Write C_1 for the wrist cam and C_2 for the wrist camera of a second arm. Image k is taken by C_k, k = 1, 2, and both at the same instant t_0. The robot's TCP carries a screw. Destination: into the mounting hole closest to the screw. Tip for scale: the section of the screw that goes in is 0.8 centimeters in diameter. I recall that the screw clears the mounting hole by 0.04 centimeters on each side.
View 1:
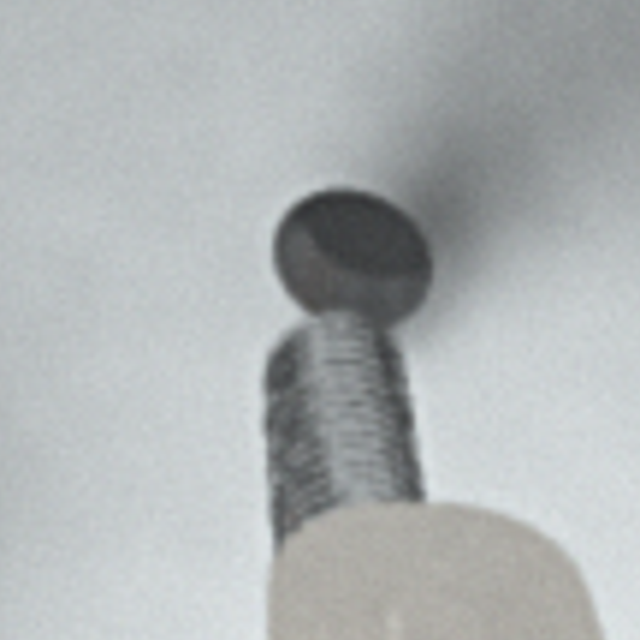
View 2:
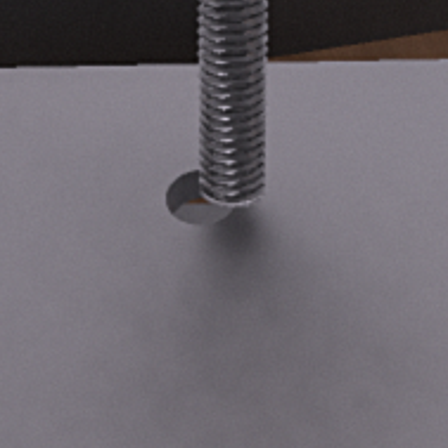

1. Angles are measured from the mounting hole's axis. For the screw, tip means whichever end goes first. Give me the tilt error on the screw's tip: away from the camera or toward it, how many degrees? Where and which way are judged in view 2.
Toward the camera, 18°
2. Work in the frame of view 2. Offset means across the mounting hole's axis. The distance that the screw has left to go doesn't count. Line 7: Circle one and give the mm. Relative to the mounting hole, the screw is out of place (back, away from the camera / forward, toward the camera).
Forward, toward the camera, 2.8 mm
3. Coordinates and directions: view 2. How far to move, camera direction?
2.8 mm away from the camera.
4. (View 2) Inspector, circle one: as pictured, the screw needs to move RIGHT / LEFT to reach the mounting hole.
Left
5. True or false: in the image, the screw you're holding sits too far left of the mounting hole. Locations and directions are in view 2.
False
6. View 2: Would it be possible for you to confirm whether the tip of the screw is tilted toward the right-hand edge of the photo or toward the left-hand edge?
It is tilted toward the left-hand edge.
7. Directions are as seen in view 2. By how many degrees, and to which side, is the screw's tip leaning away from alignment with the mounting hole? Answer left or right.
5 degrees, left
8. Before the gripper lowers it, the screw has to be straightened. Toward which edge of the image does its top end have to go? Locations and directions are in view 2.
Left
